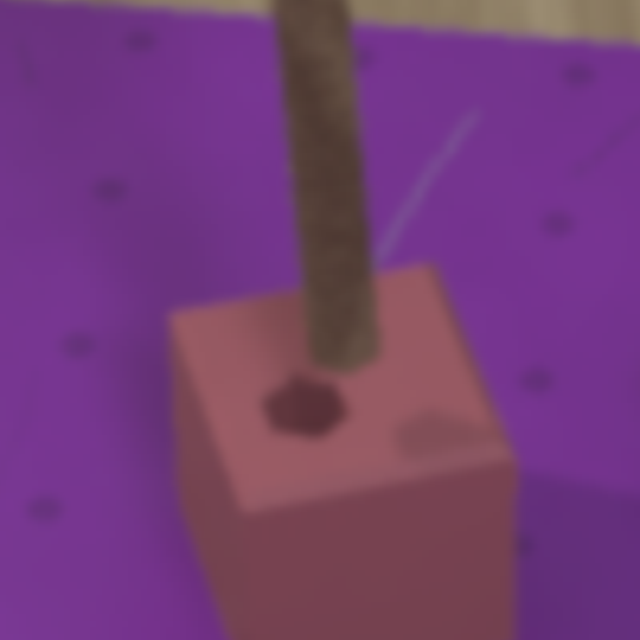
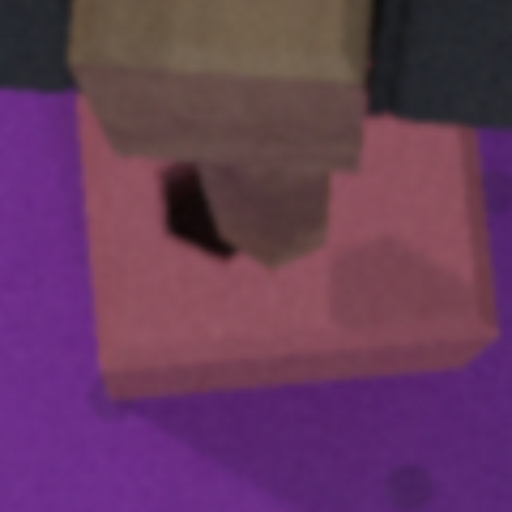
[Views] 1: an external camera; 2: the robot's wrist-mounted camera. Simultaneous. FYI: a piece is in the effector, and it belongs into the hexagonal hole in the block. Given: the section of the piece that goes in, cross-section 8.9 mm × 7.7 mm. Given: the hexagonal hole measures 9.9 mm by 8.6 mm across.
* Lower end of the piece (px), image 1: (344, 346)
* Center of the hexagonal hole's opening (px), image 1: (305, 405)
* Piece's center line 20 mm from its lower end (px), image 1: (330, 210)
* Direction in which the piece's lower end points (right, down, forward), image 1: [0.01, 0.63, 0.78]
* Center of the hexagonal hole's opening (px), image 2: (220, 196)
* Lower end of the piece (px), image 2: (275, 211)
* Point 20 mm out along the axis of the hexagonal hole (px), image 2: (223, 154)
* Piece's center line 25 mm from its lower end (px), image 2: (266, 157)
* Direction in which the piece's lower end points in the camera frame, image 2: [0.07, 0.17, 0.98]
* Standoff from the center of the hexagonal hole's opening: 10.7 mm
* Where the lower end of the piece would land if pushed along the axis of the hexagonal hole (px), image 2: (271, 230)
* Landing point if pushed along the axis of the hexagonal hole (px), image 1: (345, 417)
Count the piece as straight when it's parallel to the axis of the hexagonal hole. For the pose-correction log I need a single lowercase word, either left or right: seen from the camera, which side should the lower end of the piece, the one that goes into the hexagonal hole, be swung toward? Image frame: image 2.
left
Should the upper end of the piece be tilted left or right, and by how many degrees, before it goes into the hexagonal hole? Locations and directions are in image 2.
Right, 3 degrees
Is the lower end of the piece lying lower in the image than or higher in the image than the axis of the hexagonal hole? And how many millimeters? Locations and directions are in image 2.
2.7 mm lower
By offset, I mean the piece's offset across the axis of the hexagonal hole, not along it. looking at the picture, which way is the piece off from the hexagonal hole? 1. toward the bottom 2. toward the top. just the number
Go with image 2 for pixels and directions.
1
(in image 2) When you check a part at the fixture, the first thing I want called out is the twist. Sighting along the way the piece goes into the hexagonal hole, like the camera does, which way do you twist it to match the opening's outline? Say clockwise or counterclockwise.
counterclockwise
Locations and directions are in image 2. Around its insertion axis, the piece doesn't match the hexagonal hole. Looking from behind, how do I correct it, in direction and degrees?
Counter-clockwise by 10°
